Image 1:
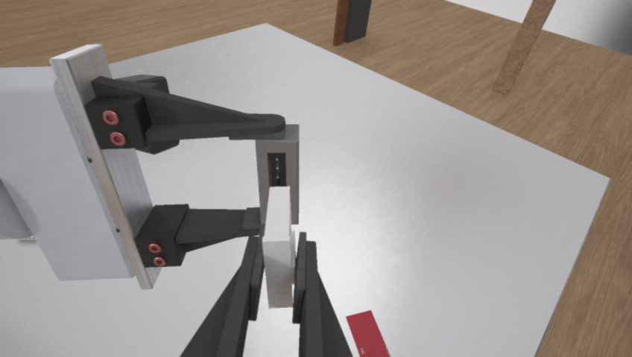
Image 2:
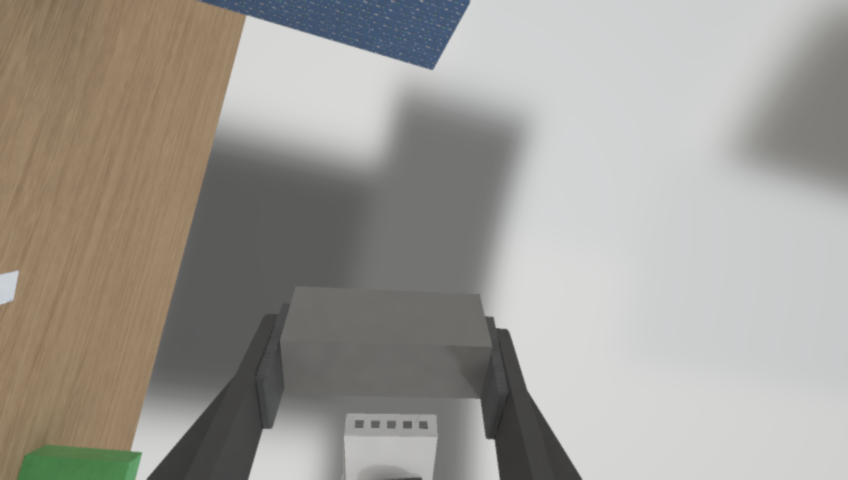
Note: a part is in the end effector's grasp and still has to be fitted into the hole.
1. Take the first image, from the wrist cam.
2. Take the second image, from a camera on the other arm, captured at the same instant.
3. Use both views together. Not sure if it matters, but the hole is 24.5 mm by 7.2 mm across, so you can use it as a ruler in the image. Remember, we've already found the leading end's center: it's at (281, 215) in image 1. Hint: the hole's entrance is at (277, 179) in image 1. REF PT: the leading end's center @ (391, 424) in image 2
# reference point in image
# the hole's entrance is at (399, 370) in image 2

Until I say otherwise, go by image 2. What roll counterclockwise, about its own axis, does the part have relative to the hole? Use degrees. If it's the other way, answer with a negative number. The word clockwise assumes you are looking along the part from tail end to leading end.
1.4

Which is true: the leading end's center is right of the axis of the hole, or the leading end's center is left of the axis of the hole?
Left

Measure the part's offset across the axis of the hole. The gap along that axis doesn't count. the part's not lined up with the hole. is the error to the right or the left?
to the left

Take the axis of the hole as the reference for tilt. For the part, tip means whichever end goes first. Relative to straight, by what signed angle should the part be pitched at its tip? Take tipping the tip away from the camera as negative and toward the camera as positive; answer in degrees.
-1.7°

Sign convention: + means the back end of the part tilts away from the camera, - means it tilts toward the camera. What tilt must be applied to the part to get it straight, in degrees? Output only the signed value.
-1.7

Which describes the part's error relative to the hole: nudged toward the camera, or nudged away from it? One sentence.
It's nudged away from the camera.

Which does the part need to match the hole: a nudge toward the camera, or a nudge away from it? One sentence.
It needs a nudge toward the camera.

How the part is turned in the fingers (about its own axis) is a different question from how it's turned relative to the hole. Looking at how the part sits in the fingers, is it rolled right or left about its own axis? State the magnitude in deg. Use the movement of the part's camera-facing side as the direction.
7.2° left
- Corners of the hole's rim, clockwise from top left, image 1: (267, 152), (285, 152), (286, 203), (269, 203)
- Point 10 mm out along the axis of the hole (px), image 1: (275, 192)
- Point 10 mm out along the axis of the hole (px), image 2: (397, 399)
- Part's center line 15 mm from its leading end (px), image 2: (390, 457)
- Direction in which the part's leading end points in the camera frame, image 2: [0.06, -0.83, -0.55]
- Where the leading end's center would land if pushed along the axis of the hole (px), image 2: (397, 361)
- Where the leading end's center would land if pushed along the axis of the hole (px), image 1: (284, 180)
